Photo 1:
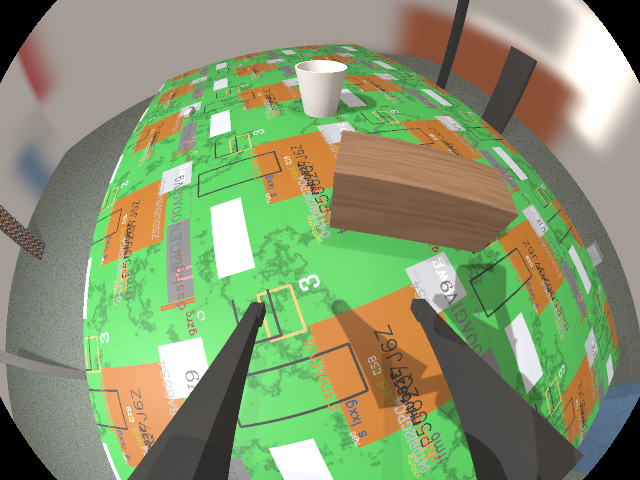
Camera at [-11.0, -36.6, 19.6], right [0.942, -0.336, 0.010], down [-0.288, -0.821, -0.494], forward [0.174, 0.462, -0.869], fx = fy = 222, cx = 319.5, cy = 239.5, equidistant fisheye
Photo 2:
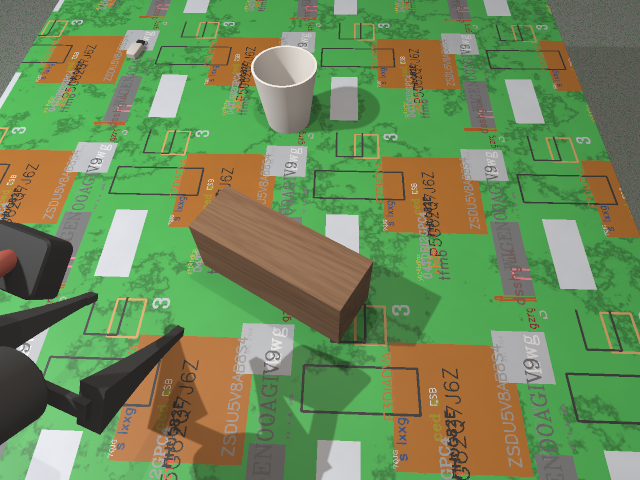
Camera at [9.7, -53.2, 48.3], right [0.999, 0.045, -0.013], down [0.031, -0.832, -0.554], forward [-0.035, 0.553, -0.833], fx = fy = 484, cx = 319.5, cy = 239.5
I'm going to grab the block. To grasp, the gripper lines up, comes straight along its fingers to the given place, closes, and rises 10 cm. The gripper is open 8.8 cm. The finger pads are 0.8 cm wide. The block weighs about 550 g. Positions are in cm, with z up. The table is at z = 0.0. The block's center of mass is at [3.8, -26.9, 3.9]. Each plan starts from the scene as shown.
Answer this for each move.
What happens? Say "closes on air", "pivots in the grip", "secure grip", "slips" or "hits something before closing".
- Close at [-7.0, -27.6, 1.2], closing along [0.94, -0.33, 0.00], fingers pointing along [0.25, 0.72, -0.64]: closes on air
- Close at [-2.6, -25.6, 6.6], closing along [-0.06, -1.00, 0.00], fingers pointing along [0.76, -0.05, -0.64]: hits something before closing
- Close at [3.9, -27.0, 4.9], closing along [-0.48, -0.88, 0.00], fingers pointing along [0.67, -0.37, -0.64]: secure grip
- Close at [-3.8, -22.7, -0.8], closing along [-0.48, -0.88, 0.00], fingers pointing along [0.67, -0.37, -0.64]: hits something before closing
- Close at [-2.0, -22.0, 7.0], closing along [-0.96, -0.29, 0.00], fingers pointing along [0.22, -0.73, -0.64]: slips
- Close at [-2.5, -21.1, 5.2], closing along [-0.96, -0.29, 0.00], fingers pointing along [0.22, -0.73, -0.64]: slips
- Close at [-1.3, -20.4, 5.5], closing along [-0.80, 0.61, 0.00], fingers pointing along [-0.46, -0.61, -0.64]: hits something before closing
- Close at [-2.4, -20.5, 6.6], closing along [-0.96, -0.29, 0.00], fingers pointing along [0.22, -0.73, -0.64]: slips
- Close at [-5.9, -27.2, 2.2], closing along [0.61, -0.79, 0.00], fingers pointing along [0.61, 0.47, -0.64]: closes on air
